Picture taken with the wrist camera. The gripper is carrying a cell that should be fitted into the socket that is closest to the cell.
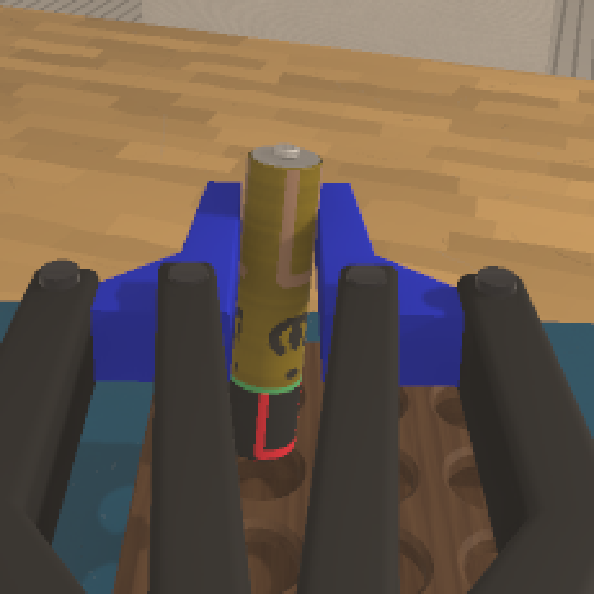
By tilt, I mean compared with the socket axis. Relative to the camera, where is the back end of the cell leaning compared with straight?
Away from the camera
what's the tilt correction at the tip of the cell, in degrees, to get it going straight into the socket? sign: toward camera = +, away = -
-8°
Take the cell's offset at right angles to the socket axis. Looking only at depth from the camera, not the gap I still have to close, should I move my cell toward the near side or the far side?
Toward the near side.
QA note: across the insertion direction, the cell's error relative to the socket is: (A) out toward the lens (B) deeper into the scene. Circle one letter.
B
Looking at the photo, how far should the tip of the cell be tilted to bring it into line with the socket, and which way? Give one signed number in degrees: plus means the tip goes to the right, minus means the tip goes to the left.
3°
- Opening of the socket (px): (261, 467)
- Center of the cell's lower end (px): (259, 442)
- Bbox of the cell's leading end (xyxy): [224, 423, 293, 462]
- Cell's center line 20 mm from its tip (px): (270, 316)
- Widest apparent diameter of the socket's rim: 78 px
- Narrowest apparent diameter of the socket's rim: 55 px
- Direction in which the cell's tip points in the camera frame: [-0.09, 0.97, 0.21]
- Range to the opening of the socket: 16.2 cm
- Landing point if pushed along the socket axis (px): (258, 455)
